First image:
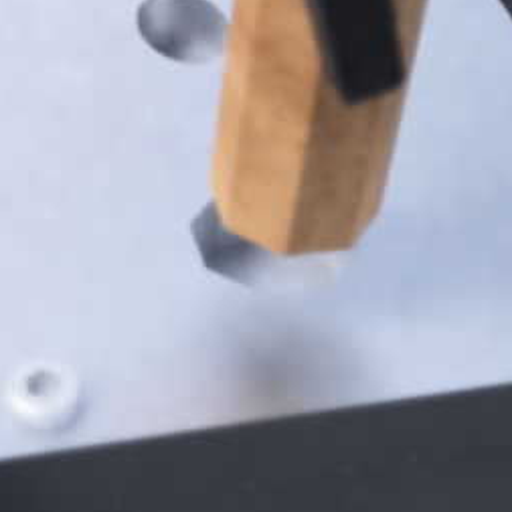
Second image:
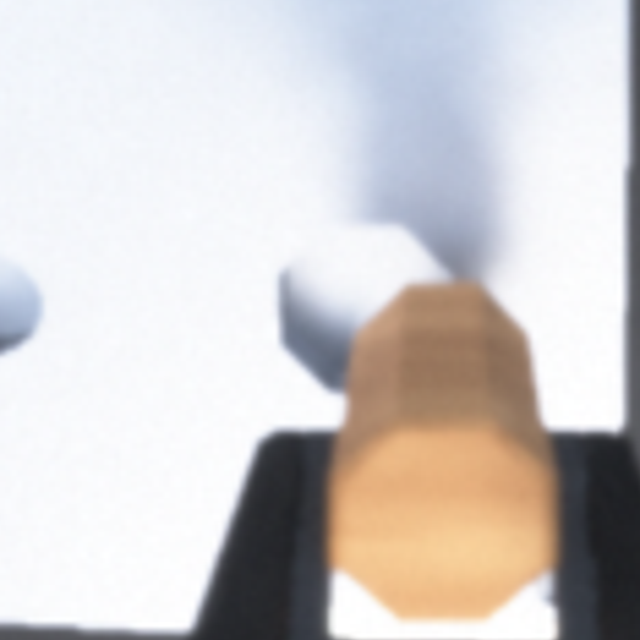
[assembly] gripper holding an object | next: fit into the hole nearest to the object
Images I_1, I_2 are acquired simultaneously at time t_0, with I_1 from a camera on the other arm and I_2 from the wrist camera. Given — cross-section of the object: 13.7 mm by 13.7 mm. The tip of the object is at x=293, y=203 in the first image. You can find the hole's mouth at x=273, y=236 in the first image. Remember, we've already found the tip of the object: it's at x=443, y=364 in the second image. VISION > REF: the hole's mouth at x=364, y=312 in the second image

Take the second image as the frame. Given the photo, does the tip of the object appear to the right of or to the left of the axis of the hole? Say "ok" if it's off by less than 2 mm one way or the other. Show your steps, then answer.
Tip at x=443, y=364, hole at x=364, y=312
Gap along the axis ≈ 10.2 mm
Pushed straight in, it lands at x=448, y=329
Its miss has a component of 85.7 px to the right
Scale that way ≈ 11.93 px/mm
Offset = 85.7 / 11.93 = 7.2 mm
Final answer: right
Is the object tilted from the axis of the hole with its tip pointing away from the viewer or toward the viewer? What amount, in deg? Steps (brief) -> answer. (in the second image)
If it were straight, the object would be seen about 17° from end-on
It's seen about 16° from end-on
Its back end leans 17 - 16 = 1° toward the viewer, so its tip points away from the viewer
Final answer: 1 deg away
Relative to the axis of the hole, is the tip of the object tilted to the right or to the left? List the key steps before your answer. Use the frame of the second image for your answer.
Tip at x=443, y=364
30 mm back along its center line: x=443, y=494
If it were straight, that would be at x=420, y=498
The difference has a component of 20.4 px to the right
At about 15.7 px/mm, that's 20.4 / 15.7 = 1.3 mm
Its back end leans asin(1.3 / 30) = 2° that way, so its tip points to the left
Final answer: left
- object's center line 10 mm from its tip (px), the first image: x=309, y=113
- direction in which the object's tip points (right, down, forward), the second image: [0.00, -0.16, 0.99]
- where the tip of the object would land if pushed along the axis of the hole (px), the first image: x=280, y=290
